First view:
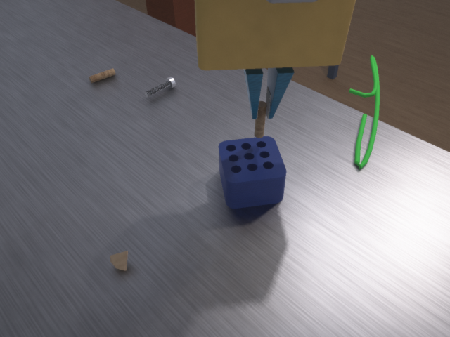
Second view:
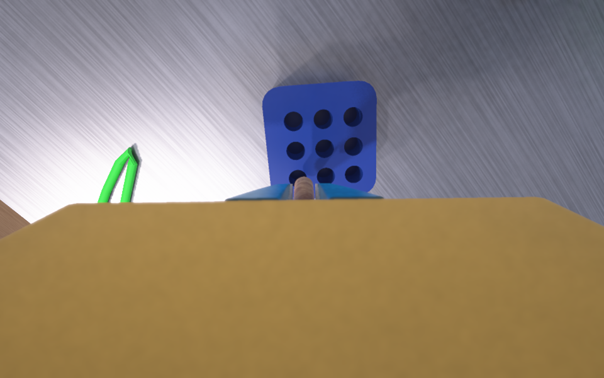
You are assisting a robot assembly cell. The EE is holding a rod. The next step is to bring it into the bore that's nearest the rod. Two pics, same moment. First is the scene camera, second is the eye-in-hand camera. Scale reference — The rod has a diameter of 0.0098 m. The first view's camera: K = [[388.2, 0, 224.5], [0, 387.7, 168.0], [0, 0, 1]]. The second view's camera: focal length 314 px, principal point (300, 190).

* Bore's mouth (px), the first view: (261, 144)
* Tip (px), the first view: (258, 134)
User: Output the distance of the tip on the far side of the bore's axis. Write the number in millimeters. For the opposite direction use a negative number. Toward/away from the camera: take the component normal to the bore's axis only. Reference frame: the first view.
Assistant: -0.5
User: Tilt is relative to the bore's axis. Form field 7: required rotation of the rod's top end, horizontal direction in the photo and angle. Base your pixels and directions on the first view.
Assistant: Left, 1.9°
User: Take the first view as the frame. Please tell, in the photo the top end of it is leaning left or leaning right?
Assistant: right
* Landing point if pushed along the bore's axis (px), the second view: (303, 178)
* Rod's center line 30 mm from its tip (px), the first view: (261, 110)
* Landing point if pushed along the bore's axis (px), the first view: (258, 144)
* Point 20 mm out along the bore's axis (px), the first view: (262, 129)
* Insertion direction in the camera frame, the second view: [-0.03, -0.32, 0.95]
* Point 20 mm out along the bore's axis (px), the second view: (298, 190)
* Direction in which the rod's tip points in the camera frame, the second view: [0.01, -0.32, 0.95]
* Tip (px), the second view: (303, 185)
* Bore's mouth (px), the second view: (297, 178)
